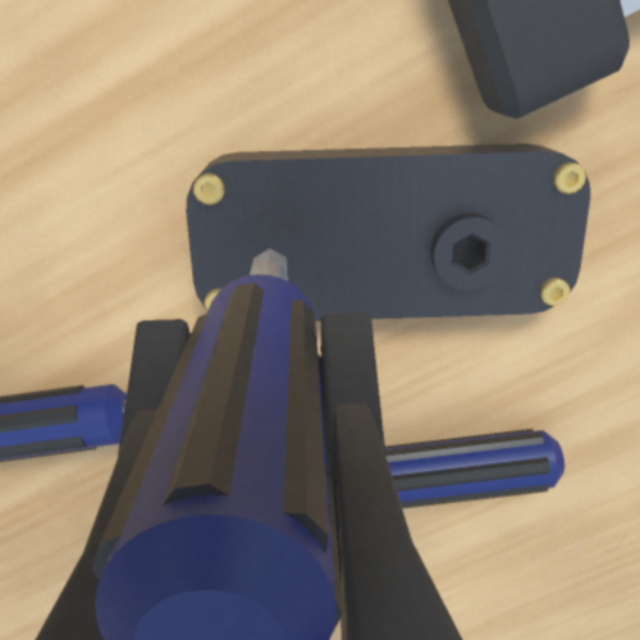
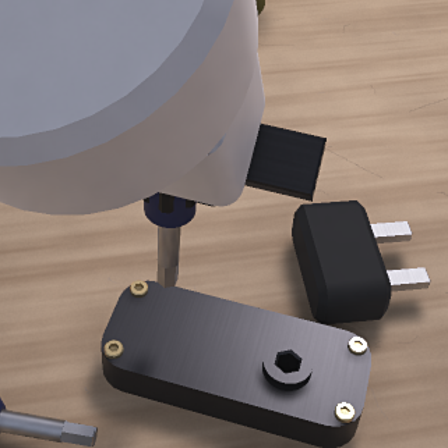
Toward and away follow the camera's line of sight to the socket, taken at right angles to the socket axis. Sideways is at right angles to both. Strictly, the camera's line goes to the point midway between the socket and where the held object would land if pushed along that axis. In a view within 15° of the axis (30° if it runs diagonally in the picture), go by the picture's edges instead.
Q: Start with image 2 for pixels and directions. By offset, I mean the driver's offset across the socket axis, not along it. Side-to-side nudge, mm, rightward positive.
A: 41 mm
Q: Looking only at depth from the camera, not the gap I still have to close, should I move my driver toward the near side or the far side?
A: Toward the near side.
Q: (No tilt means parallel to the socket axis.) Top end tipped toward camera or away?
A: away
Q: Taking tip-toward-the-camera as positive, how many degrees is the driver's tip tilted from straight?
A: 2 degrees
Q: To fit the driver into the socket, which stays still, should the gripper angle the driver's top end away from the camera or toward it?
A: Angle the top end 2 degrees toward the camera.
